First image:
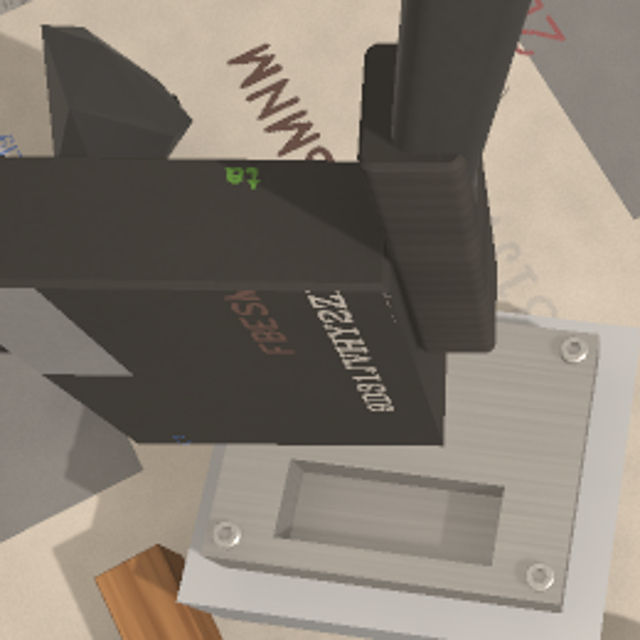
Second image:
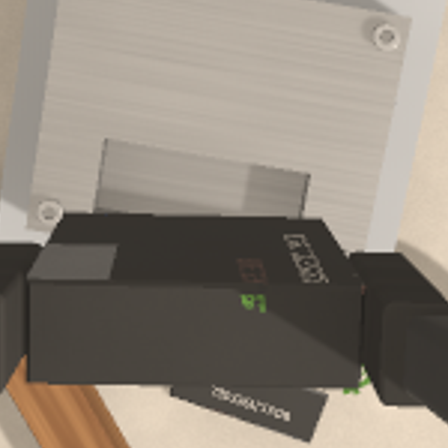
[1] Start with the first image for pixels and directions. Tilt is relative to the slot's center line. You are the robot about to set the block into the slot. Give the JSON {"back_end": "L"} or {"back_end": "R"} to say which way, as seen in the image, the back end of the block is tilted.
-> {"back_end": "R"}

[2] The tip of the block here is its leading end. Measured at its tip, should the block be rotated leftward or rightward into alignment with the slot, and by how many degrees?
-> Rightward, 3°

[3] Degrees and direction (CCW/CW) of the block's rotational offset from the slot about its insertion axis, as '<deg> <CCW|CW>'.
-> 8 CCW

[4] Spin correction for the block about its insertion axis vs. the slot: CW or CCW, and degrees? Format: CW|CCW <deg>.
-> CW 8

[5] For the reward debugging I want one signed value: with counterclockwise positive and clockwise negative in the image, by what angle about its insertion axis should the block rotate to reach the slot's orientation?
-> -8°
